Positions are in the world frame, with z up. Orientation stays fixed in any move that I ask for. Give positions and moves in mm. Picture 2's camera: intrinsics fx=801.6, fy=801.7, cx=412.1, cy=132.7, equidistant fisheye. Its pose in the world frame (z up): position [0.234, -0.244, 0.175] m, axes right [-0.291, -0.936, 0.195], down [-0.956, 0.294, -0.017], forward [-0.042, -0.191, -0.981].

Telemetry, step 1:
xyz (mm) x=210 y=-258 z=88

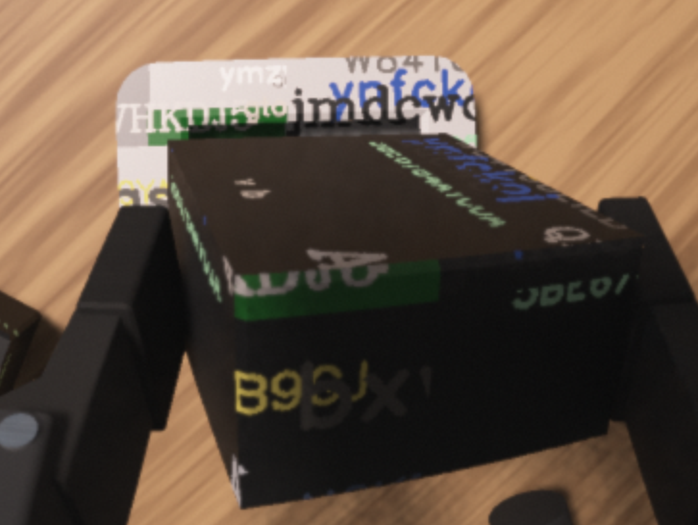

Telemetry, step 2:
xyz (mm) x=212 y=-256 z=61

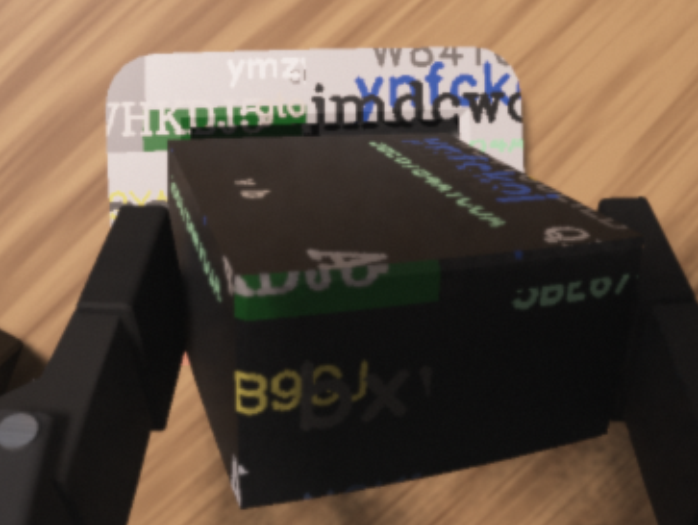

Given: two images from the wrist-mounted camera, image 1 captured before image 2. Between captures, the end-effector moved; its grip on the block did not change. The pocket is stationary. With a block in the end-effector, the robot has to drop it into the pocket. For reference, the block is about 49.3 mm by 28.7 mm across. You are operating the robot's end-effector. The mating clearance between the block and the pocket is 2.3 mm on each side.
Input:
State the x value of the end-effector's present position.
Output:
212 mm
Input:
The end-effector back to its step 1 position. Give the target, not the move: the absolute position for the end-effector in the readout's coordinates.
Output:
x=210 y=-258 z=88
